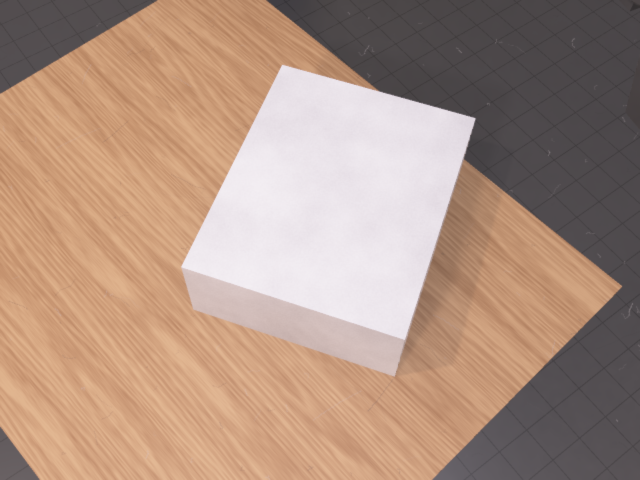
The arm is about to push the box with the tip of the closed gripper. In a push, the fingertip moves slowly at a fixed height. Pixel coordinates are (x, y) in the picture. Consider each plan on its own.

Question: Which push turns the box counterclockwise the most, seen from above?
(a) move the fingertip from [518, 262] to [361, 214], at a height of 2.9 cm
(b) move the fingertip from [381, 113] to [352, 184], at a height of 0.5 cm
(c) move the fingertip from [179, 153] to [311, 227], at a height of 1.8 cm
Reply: (c)
